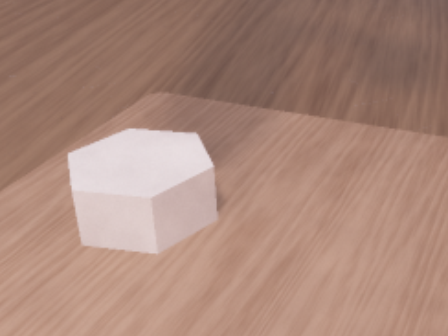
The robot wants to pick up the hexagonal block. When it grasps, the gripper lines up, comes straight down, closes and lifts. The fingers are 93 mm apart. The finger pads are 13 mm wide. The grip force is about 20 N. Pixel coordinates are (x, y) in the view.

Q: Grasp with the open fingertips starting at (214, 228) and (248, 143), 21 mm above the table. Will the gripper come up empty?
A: Yes.
